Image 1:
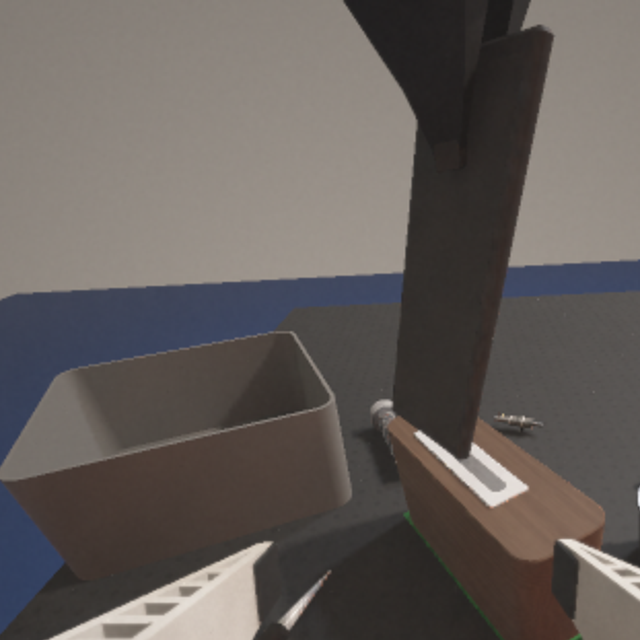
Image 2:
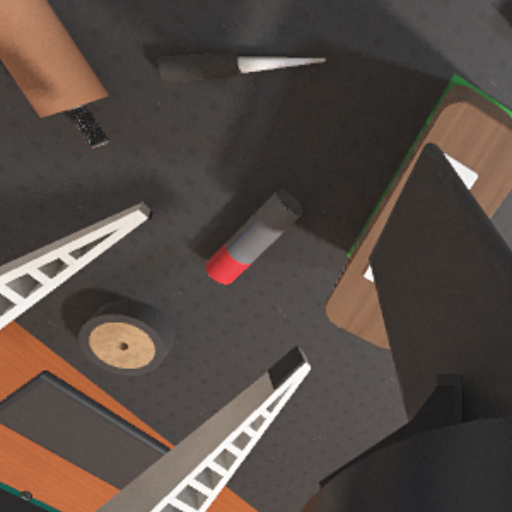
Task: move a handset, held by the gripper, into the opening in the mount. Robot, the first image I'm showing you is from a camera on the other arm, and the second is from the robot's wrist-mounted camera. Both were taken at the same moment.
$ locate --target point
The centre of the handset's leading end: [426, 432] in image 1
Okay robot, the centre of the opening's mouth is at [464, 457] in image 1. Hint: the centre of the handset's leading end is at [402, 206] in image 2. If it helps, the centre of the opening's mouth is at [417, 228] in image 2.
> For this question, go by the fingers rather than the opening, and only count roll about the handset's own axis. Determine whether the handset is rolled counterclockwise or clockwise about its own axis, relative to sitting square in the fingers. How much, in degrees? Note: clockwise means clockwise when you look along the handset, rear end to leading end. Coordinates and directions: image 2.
30° clockwise
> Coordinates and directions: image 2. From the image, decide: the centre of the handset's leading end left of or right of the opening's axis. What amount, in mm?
9 mm left
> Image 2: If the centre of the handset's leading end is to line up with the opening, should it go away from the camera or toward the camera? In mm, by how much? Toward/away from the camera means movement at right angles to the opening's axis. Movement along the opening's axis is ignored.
13 mm away
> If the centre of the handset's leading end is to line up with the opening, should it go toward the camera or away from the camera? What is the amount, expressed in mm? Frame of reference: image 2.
13 mm away
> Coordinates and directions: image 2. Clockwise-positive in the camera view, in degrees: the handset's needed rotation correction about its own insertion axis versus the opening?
5°
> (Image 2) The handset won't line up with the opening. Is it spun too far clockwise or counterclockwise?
It's spun 5° too far counterclockwise.
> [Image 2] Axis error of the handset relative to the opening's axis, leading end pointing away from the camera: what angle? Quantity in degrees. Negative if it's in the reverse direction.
-4
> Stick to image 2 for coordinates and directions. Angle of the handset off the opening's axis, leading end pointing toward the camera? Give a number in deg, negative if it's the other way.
4
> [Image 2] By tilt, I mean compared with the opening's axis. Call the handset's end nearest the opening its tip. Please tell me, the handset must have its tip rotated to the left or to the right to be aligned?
To the right.
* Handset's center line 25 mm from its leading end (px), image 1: [434, 379]
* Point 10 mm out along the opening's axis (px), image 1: [462, 440]
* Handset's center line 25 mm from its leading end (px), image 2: [415, 237]
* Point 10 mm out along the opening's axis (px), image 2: [415, 236]
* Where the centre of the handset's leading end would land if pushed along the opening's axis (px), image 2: [406, 195]
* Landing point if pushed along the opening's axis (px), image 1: [431, 457]
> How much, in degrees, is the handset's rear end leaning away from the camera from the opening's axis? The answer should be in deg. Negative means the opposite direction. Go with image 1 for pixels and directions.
10
